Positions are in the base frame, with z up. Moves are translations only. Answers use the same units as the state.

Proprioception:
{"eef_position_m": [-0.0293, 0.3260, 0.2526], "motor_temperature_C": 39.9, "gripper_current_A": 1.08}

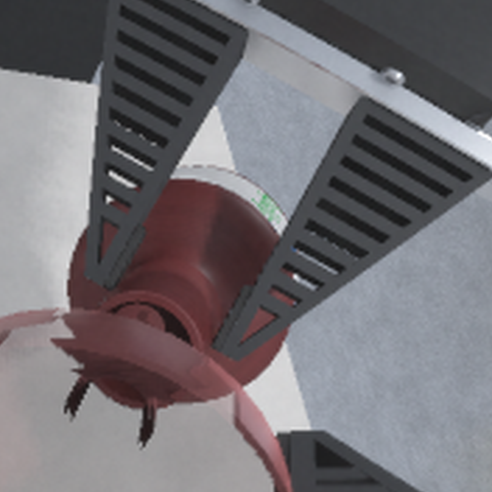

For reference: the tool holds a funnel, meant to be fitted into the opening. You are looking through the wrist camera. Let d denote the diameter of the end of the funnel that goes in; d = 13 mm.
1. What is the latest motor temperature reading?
39.9 C
